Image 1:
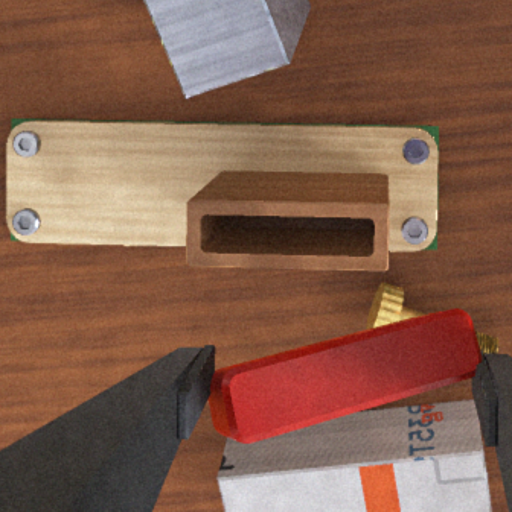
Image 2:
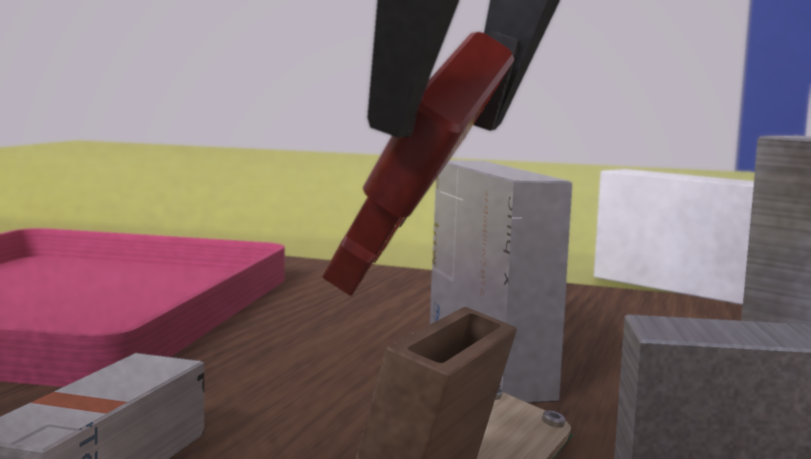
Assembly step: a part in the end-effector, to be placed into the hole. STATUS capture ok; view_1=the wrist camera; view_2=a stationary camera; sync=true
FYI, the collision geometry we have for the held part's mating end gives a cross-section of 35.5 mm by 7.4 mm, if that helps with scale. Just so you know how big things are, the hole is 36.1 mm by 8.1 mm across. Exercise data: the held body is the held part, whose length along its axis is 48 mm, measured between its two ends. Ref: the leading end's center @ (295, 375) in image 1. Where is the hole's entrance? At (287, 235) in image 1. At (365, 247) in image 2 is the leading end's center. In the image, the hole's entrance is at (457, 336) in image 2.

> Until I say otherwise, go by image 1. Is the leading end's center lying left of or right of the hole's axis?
Right
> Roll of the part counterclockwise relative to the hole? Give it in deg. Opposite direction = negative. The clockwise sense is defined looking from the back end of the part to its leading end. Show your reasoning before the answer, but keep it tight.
Across its leading end, its midline runs from (290, 355) to (299, 394)
Matched to the hole, that would run from (295, 355) to (295, 395)
So it's rolled about 13° counterclockwise
Answer: 13
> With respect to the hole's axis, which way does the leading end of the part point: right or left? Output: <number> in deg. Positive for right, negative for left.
-9
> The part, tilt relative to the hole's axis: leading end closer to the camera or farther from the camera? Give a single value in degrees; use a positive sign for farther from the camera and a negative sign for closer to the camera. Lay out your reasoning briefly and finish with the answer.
Leading end at (295, 375)
30 mm back along its center line: (330, 373)
If it were straight, that would be at (276, 446)
The difference has a component of 78.0 px closer to the camera
At about 6.05 px/mm, that's 78.0 / 6.05 = 12.9 mm
Its back end leans asin(12.9 / 30) = 25° that way, so its leading end points farther from the camera
Answer: 25
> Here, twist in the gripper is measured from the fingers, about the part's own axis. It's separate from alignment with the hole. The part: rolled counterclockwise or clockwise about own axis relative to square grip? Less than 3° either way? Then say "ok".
Counterclockwise
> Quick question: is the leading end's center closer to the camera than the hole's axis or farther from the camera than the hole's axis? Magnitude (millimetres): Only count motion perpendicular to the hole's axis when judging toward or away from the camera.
Farther, 22.3 mm
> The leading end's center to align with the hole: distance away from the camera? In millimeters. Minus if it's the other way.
-22.3
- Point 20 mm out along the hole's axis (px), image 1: (275, 260)
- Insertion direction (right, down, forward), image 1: [0.04, -0.02, 1.00]
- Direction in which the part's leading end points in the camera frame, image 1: [-0.25, 0.34, 0.91]
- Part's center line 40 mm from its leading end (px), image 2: (449, 106)
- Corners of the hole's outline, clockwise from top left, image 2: (405, 348), (470, 312), (502, 325), (441, 364)
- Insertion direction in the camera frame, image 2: [-0.26, 0.94, 0.24]
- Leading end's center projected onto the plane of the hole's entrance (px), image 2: (352, 297)
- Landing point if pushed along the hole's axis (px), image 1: (300, 353)
